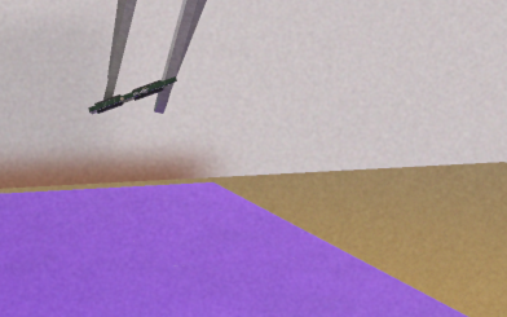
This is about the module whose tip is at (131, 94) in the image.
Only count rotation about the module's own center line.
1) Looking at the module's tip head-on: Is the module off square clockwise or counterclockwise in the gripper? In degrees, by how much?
counterclockwise, 32°
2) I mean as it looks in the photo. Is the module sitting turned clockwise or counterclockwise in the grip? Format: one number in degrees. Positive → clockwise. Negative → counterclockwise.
-32
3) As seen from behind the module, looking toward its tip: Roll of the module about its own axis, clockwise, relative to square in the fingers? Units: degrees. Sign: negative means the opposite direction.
32
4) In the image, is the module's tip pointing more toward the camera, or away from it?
toward
